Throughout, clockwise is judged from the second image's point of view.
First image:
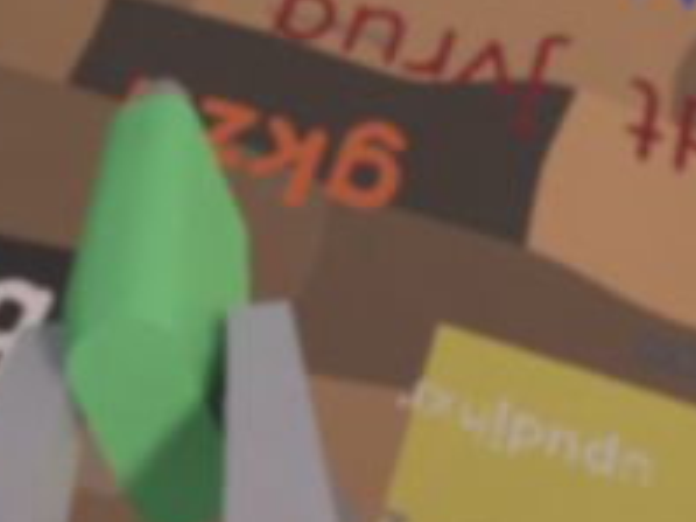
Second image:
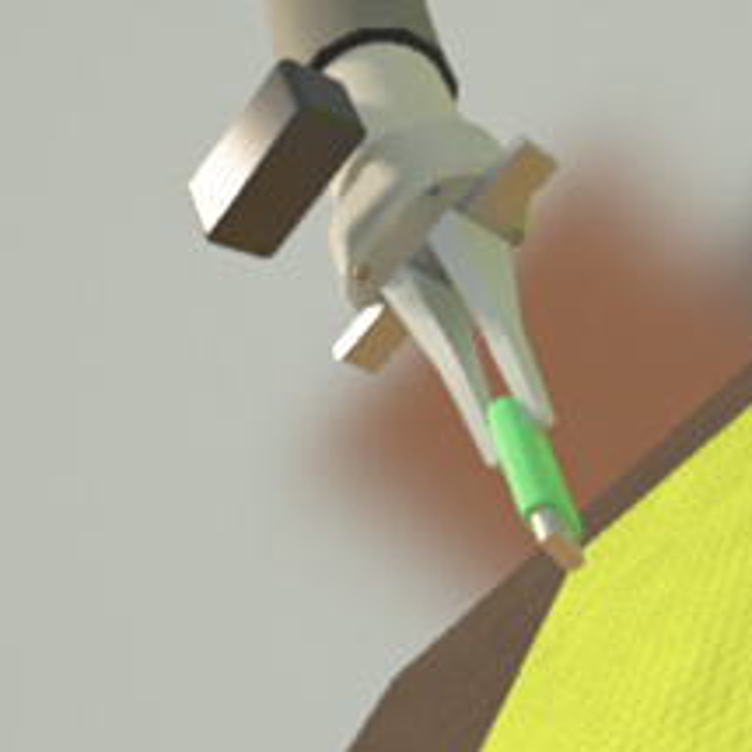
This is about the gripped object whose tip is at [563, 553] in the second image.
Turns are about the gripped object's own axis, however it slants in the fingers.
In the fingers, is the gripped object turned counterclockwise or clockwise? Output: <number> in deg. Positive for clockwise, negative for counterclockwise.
18
